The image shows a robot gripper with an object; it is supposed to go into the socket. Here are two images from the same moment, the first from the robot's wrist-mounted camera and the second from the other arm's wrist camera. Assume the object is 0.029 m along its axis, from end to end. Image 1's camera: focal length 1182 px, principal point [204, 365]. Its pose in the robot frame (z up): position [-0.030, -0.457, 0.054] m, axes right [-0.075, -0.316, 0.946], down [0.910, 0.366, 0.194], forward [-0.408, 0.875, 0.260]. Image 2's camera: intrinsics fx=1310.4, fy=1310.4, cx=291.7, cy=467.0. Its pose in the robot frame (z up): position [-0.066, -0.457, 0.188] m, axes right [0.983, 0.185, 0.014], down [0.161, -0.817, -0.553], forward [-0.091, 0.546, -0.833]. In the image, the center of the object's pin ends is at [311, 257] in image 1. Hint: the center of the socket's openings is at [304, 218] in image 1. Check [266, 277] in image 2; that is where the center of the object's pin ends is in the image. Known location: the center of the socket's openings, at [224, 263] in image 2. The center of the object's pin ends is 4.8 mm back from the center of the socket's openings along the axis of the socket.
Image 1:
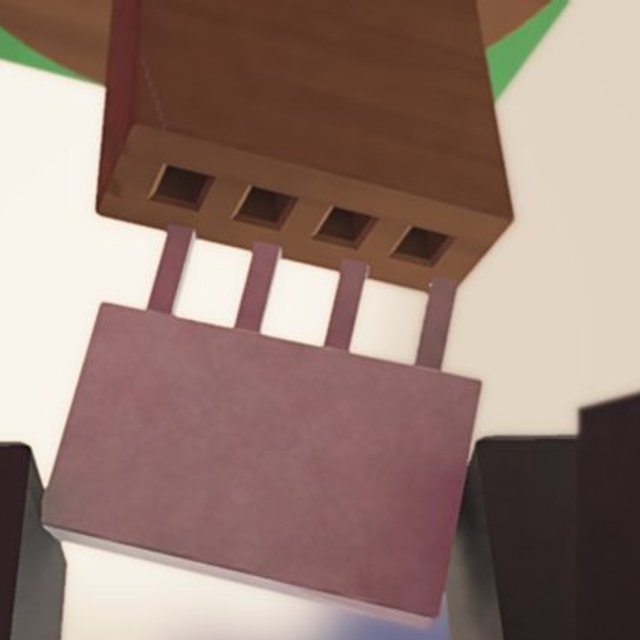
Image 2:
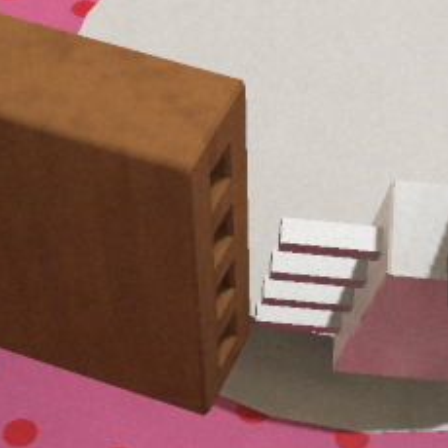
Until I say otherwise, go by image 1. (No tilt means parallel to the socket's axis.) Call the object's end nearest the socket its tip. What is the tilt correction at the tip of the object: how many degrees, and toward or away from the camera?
16° away from the camera
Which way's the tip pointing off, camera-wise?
Toward the camera.
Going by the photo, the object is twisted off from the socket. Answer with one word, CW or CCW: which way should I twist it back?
CW
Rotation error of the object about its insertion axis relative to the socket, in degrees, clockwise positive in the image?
-21
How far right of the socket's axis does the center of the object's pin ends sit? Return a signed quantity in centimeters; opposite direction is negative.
0.0
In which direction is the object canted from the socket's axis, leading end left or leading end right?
Right
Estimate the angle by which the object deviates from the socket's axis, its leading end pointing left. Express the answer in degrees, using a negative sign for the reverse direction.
-15
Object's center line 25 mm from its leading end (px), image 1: [247, 526]
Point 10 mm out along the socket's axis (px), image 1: [308, 304]
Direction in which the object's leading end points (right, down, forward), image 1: [0.24, -0.93, 0.28]
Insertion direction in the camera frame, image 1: [0.01, -0.83, 0.56]
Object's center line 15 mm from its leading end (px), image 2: [412, 291]
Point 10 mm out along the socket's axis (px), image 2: [316, 291]
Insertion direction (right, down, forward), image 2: [-0.93, -0.31, 0.19]
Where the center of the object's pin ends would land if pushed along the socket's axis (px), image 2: [223, 263]
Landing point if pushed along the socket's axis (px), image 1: [309, 217]
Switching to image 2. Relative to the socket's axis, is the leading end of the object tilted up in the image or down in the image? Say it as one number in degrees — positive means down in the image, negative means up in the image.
11
